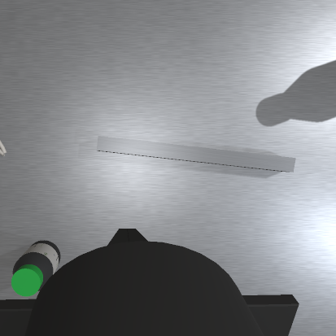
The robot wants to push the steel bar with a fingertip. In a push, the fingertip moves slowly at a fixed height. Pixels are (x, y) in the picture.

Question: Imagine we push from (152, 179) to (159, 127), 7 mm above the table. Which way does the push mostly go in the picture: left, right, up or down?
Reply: up

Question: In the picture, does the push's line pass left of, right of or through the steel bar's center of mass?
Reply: Left of it

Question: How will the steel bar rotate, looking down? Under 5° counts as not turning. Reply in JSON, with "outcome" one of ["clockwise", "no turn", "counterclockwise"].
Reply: {"outcome": "clockwise"}
